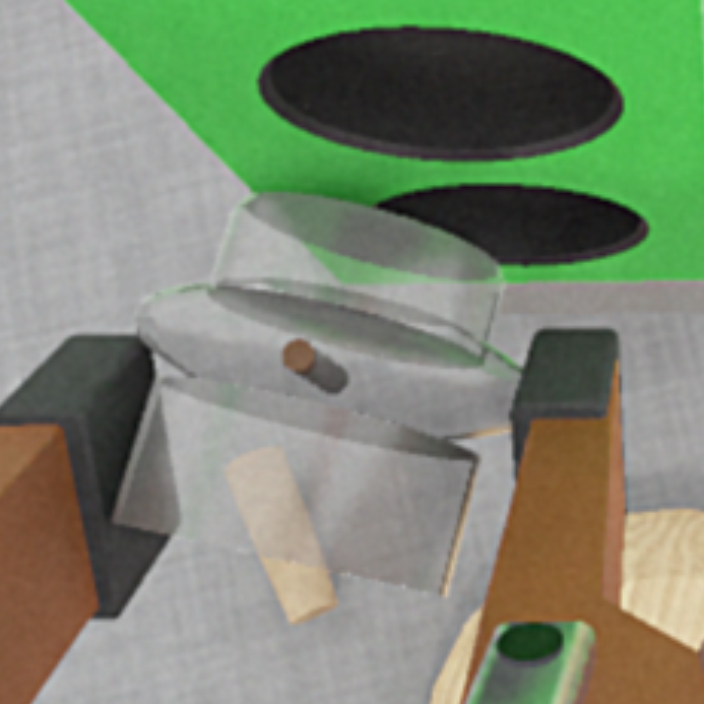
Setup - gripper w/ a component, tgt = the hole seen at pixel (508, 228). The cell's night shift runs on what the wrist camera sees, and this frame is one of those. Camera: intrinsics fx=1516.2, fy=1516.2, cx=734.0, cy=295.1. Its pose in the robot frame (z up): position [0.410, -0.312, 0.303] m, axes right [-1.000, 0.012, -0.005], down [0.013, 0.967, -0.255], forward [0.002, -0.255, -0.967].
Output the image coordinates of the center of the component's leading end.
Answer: [373, 239]
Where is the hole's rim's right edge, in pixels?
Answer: [639, 234]
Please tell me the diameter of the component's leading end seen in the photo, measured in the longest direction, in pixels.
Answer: 267 px
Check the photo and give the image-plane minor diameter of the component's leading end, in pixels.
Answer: 54 px
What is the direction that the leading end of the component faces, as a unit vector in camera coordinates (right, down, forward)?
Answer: [0.21, -0.95, 0.23]
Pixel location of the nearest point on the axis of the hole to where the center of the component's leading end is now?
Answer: [507, 256]
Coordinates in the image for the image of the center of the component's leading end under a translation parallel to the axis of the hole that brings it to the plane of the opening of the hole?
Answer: [375, 210]
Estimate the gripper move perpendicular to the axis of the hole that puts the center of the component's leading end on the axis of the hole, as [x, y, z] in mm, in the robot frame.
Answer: [-12.8, 0.0, -7.1]
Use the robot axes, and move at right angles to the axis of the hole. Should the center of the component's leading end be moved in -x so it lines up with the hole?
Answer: Yes
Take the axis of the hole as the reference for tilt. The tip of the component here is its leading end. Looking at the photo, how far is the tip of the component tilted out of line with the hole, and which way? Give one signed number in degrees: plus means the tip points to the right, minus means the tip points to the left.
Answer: 12.5°
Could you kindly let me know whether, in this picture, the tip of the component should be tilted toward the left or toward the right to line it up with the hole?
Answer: The tip should be tilted toward the left.
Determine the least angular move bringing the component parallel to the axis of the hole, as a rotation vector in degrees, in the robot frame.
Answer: [1, 0, 13]
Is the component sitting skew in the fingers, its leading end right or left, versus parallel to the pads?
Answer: Right
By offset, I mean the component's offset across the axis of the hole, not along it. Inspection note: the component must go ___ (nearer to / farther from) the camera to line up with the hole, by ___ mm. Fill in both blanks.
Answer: Farther from, 4.4 mm
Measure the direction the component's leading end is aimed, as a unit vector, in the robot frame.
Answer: [-0.22, -0.97, 0.02]
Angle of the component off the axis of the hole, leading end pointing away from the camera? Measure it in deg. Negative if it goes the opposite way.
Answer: -3.6
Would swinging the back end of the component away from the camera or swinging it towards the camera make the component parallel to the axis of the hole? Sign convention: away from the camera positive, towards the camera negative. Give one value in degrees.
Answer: -3.6
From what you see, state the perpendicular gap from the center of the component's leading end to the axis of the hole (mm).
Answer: 14.6 mm
